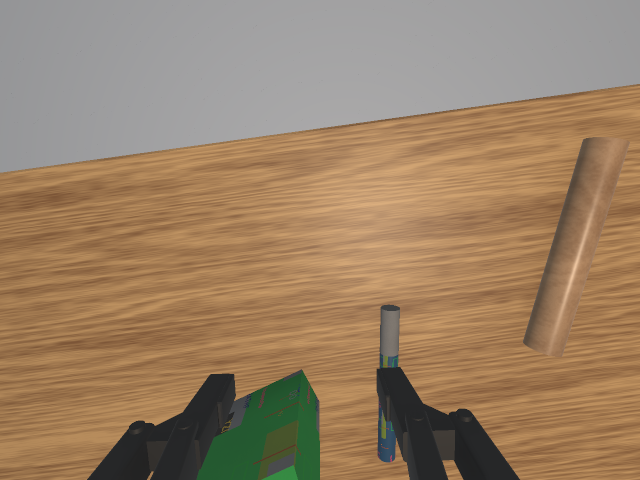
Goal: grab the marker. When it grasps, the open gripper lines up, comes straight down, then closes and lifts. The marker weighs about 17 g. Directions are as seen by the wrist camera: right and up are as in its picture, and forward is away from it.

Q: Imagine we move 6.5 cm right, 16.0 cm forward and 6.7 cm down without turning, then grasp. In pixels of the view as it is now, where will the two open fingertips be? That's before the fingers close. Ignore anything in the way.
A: [353, 384] and [420, 382]

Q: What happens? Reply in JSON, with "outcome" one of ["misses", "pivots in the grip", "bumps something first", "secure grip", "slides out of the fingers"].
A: {"outcome": "secure grip"}

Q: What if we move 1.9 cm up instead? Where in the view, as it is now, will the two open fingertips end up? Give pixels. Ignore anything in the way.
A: [235, 338] and [376, 333]

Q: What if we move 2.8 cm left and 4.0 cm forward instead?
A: [200, 353] and [311, 349]

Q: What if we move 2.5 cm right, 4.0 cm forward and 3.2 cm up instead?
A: [300, 294] and [410, 290]

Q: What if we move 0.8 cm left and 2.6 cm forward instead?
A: [233, 362] and [352, 358]

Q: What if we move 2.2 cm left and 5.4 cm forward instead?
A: [220, 345] and [323, 341]

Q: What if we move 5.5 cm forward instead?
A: [258, 344] and [360, 341]
